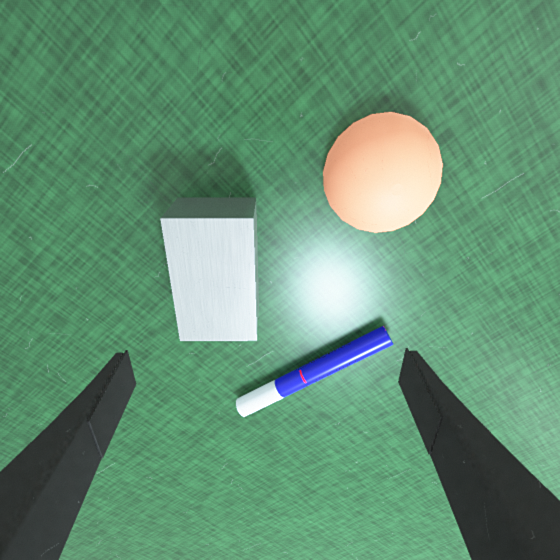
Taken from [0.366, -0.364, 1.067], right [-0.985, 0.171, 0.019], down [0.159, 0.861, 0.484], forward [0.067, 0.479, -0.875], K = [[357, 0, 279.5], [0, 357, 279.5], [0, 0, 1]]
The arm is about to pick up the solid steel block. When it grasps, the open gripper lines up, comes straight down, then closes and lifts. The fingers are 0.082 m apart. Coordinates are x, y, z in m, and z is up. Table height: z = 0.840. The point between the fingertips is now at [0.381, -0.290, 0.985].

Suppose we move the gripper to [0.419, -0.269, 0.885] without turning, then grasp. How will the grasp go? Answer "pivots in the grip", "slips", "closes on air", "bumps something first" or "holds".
closes on air
